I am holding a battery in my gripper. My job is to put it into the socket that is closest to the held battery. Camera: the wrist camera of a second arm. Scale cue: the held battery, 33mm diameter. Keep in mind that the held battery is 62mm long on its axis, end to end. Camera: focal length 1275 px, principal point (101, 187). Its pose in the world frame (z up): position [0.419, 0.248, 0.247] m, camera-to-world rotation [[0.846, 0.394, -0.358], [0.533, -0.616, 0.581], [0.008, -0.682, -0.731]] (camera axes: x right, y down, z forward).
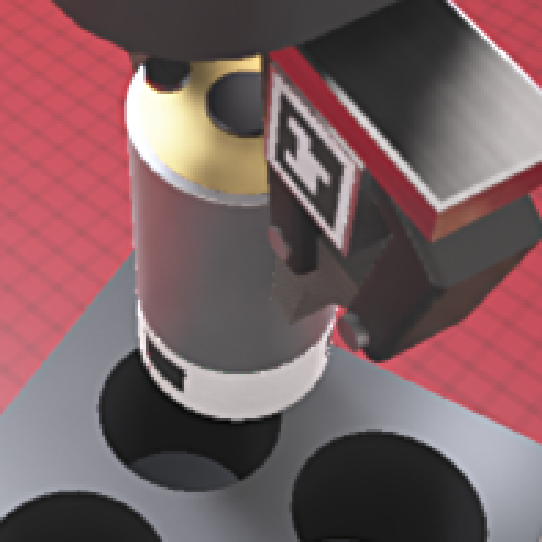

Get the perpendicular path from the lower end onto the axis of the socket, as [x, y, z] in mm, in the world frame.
[-3.9, -6.6, 0.0]

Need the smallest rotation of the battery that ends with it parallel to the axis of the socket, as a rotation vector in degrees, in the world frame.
[-7, 0, 0]

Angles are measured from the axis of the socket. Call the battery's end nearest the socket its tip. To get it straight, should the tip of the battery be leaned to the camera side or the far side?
Lean it 7° to the camera side.

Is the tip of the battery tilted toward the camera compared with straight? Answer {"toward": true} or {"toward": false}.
{"toward": false}

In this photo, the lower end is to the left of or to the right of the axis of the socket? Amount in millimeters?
6.2 mm right

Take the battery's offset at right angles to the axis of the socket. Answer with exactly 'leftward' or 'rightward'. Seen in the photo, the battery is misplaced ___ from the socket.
rightward

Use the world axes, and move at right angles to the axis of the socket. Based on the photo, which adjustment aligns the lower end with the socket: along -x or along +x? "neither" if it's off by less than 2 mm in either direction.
-x

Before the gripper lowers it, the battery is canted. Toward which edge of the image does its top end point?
Left

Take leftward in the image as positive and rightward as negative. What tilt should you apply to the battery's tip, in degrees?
3°

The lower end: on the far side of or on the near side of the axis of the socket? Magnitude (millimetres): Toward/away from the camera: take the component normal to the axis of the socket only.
4.5 mm to the far side

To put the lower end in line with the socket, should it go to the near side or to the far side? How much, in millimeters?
4.5 mm to the near side

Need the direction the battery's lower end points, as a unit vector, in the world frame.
[0.00, 0.12, -0.99]
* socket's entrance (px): (189, 410)
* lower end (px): (234, 334)
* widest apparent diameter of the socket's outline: 184 px
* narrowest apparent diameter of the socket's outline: 155 px
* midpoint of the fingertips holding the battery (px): (240, 201)
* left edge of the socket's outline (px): (99, 397)
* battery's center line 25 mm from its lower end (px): (238, 254)
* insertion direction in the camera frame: [-0.01, 0.68, 0.73]
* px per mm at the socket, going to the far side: 4.6
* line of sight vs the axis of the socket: 33°
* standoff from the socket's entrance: 18.7 mm
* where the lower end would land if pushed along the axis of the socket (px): (225, 394)
